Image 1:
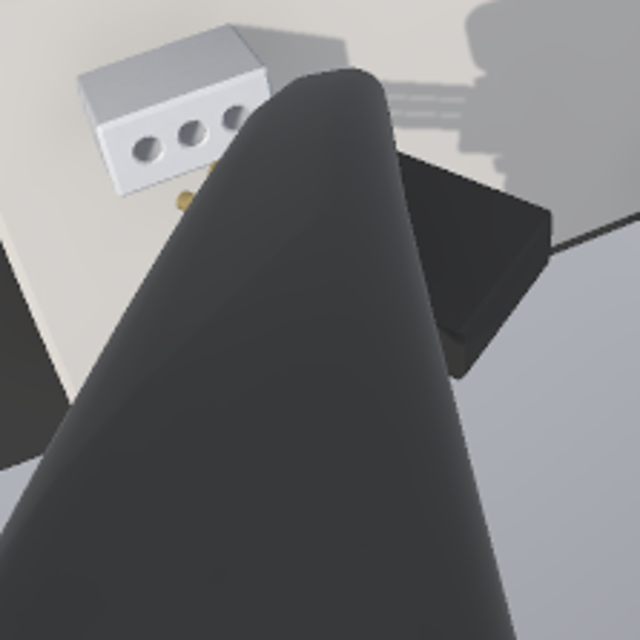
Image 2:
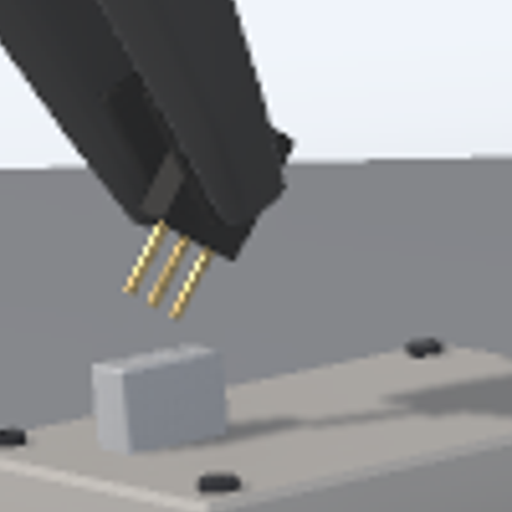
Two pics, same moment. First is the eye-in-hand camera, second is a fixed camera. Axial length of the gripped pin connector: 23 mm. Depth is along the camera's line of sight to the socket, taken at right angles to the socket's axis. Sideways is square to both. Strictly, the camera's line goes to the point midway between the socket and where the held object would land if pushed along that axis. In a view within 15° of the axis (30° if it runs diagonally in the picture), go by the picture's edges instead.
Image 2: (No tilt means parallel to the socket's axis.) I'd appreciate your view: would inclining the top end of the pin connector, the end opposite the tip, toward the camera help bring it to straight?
Yes
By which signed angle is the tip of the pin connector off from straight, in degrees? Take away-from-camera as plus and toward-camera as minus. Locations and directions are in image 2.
-12°
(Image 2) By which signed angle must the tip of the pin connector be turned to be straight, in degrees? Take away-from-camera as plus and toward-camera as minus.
+12°
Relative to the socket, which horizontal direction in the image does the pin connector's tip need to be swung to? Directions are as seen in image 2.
Right
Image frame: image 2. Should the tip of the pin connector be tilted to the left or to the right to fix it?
The tip should be tilted to the right.
